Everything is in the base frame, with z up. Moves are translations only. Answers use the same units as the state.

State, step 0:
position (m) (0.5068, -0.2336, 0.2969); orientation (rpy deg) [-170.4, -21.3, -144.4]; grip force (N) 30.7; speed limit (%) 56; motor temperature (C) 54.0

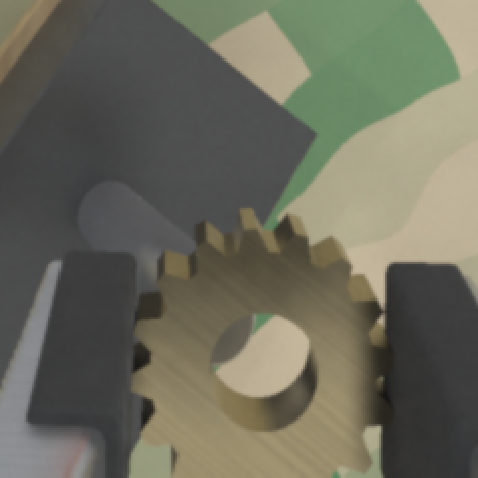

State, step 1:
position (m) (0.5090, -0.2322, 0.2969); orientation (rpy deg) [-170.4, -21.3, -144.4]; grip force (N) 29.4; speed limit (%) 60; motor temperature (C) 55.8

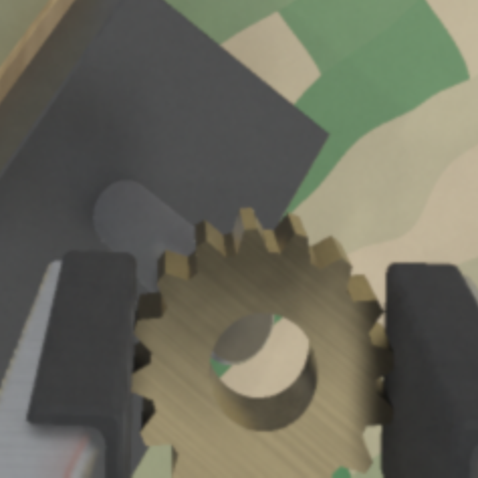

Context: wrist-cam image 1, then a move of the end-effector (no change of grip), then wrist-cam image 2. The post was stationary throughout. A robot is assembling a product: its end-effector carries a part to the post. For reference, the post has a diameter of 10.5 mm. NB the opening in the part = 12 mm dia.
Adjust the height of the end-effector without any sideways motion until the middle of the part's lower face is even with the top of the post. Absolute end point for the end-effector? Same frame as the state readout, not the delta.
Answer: (0.5090, -0.2322, 0.2914)
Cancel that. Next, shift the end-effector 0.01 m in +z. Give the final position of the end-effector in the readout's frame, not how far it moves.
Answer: (0.5090, -0.2322, 0.3069)
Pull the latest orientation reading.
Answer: [-170.4, -21.3, -144.4]
